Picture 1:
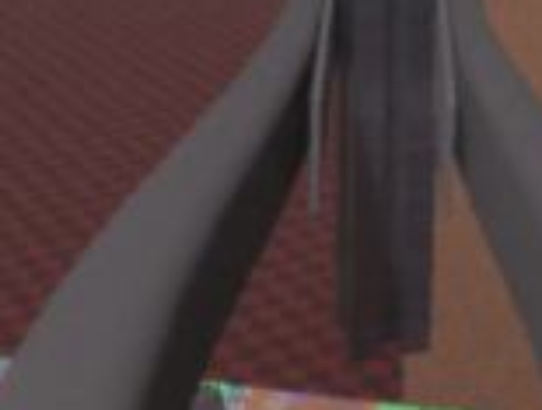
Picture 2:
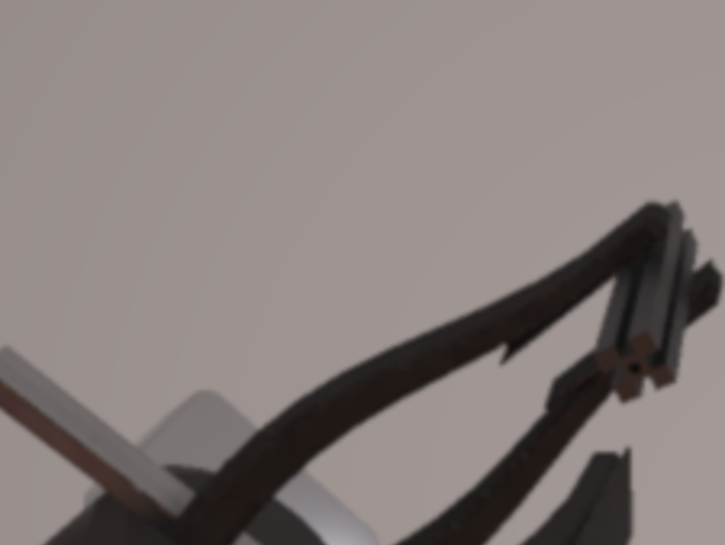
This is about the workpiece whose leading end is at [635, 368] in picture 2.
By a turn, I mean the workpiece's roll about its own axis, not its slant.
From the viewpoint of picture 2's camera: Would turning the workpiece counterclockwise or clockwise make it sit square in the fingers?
counterclockwise
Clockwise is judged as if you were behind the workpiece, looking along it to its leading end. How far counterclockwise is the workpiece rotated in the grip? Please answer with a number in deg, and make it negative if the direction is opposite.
14.6
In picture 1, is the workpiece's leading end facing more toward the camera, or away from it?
away
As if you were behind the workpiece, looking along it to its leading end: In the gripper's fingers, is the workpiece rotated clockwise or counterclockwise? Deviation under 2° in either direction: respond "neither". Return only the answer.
counterclockwise
